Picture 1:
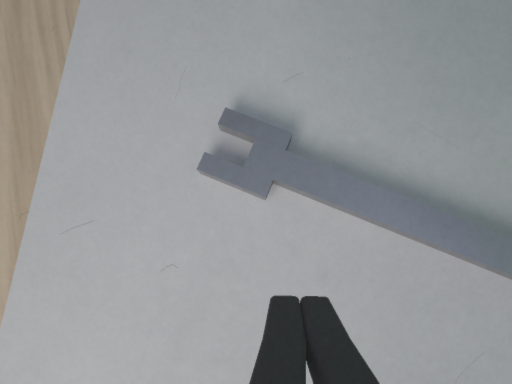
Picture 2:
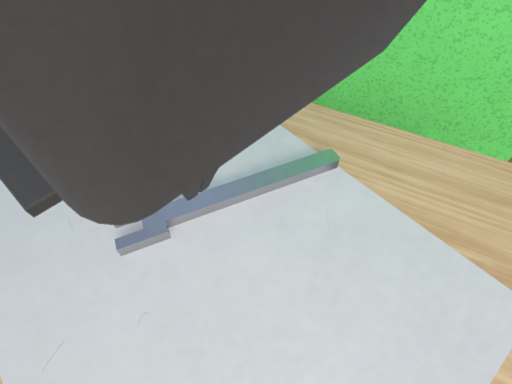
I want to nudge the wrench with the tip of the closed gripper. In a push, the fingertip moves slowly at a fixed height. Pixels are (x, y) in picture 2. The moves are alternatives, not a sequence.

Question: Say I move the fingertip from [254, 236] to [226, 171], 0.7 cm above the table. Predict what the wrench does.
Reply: It slides, and turns counterclockwise by about 20° (seen from above).

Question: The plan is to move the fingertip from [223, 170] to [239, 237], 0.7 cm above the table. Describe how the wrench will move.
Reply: It slides, and turns clockwise by about 20° (seen from above).

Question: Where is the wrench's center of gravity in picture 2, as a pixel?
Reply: [225, 195]
